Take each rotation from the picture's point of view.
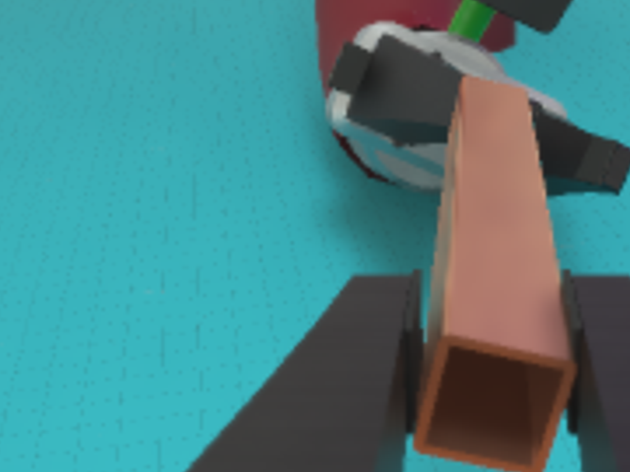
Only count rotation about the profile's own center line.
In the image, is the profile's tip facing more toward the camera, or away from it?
Away

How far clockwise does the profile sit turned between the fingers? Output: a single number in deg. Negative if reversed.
14

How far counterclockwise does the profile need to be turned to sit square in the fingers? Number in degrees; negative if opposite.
14
